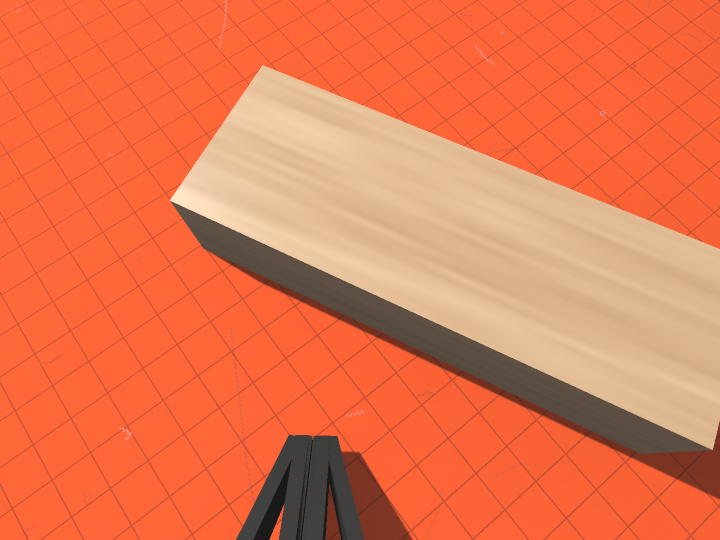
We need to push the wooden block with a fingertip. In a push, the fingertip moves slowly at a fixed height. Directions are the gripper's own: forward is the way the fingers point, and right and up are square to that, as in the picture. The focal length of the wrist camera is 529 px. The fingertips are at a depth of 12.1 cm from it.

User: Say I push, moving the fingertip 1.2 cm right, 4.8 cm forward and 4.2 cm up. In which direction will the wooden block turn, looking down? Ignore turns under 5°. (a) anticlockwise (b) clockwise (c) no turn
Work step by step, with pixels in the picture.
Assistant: The push goes from (313, 446) to (366, 199).
In the picture, it goes mostly up.
The center of mass is at (447, 255). Projected to the push's height, it's at (442, 266).
The push's line passes left of the center of mass.
Pushing up, left of the center of mass, turns it clockwise.
Answer: b
